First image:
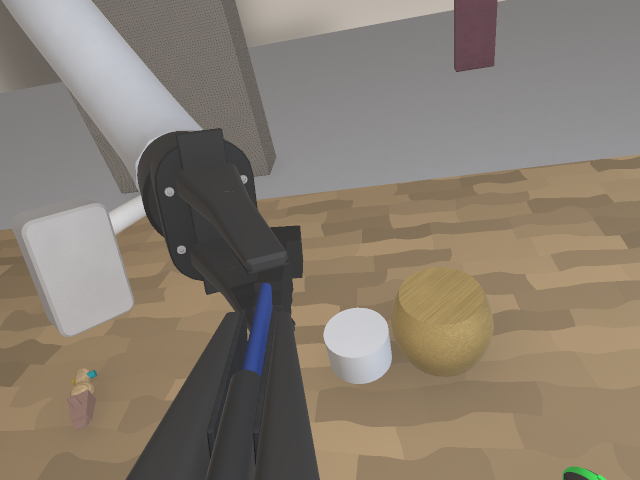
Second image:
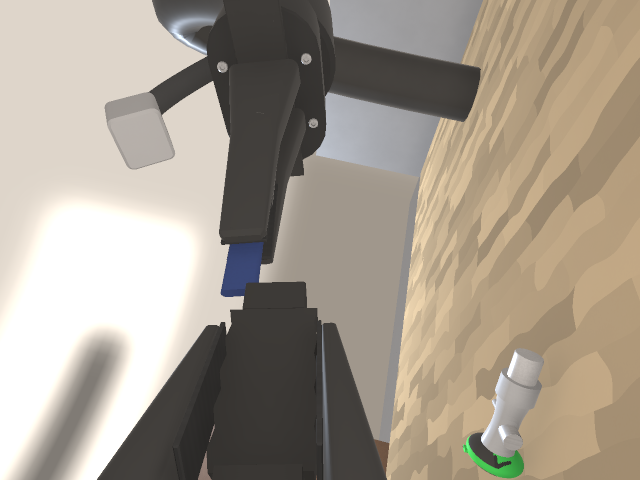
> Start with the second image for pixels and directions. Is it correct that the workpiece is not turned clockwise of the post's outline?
No
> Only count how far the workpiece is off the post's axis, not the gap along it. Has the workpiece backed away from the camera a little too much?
No
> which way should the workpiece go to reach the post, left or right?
left
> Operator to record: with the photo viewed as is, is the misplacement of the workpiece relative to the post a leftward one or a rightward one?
Rightward
